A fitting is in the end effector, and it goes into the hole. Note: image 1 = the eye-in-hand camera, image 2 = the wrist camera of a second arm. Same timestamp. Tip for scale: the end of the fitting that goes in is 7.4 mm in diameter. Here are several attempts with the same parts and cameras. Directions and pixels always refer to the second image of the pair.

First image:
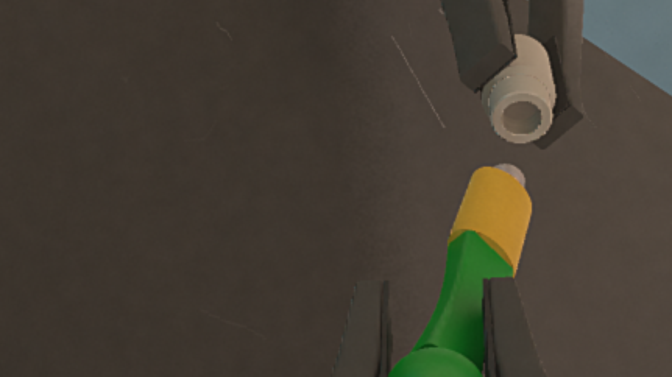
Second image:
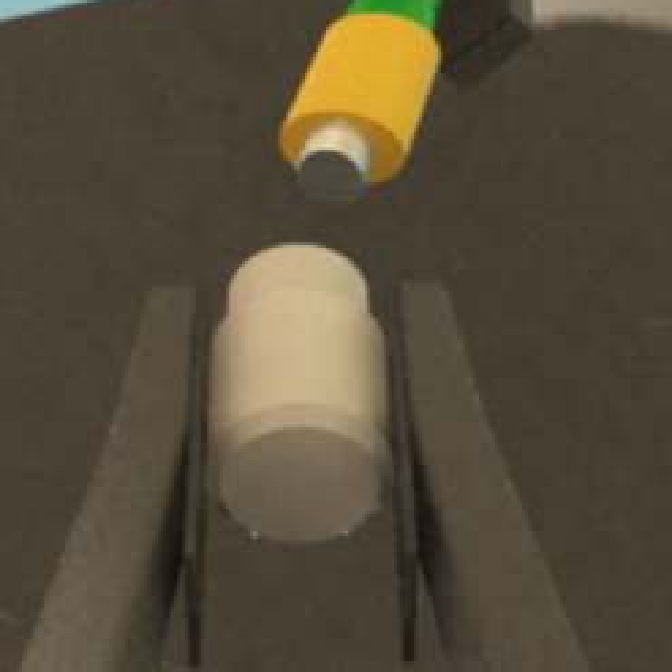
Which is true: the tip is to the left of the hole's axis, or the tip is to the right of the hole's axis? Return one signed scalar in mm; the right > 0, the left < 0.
3.4
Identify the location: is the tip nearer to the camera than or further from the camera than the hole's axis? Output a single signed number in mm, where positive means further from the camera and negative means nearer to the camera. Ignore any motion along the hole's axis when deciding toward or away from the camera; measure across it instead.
3.3
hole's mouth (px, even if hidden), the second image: (297, 296)
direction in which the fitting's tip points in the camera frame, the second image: [-0.20, 0.42, -0.88]

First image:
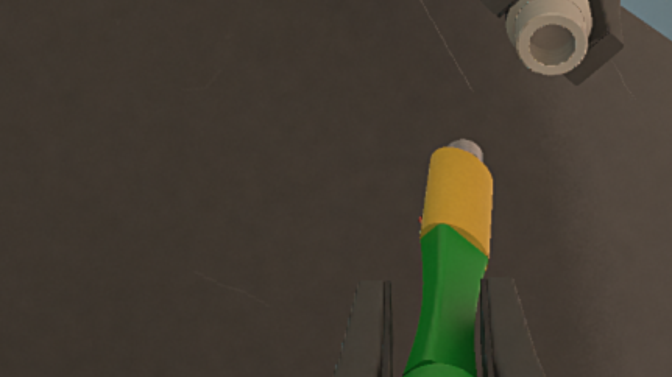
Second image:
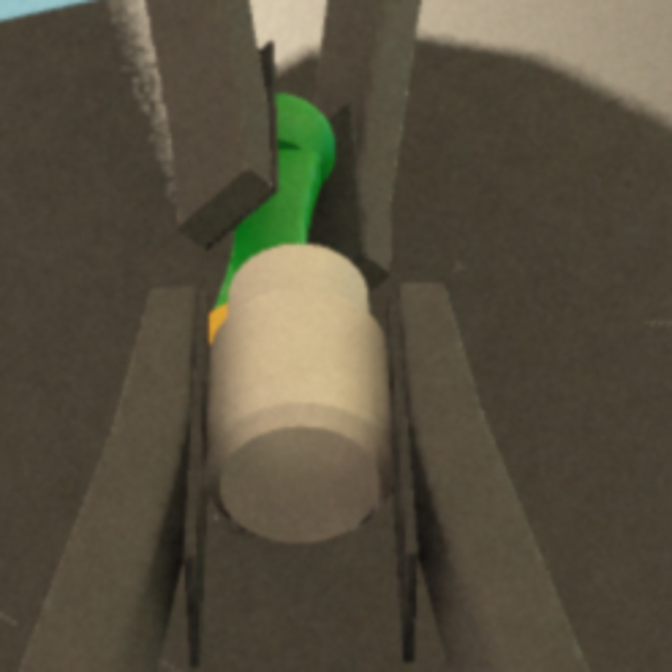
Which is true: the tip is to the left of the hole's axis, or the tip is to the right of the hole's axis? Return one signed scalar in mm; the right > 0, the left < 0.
-4.5
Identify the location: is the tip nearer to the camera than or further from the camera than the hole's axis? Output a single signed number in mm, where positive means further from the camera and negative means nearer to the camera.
28.1
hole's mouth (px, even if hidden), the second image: (297, 296)
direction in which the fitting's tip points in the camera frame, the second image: [0.00, 0.46, -0.89]

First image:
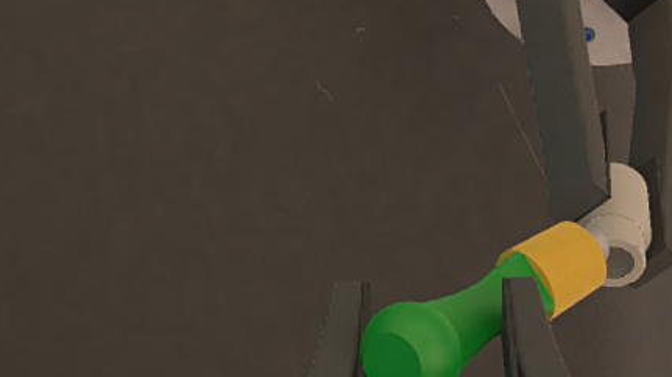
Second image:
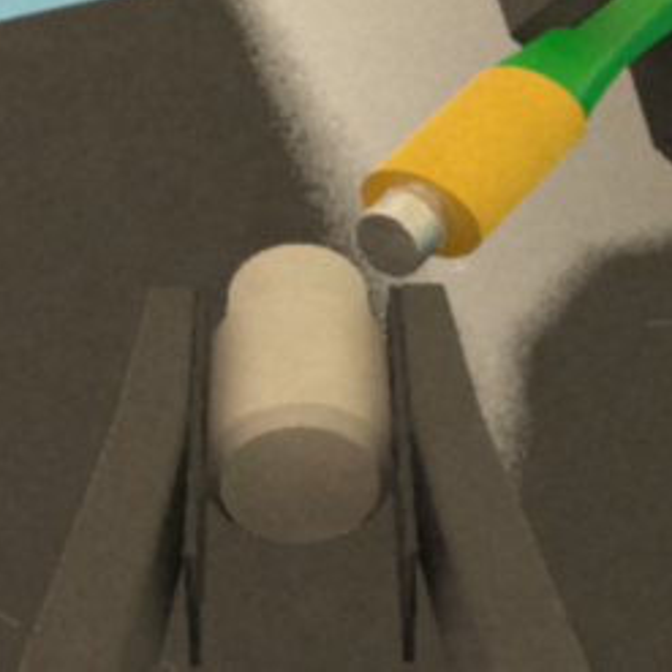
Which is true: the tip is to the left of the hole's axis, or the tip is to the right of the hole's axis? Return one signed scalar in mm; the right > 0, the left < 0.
8.6
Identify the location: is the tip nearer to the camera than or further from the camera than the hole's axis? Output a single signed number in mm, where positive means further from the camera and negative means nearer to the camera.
-2.0
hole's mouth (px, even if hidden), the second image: (297, 296)
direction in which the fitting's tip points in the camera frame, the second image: [-0.53, 0.39, -0.75]
